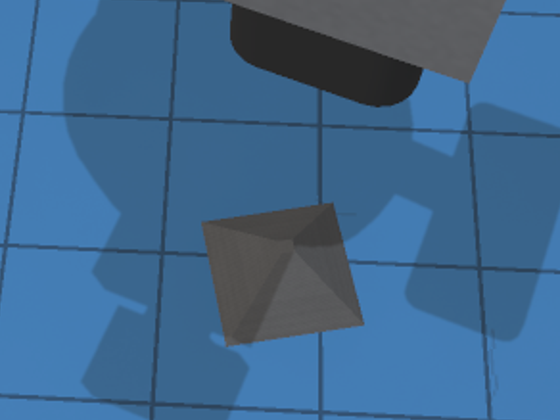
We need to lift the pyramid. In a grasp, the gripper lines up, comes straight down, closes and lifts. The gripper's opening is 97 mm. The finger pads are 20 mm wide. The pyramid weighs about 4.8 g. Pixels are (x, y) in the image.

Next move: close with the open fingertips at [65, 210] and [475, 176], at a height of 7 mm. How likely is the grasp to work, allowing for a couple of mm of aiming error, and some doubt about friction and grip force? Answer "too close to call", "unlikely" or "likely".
unlikely
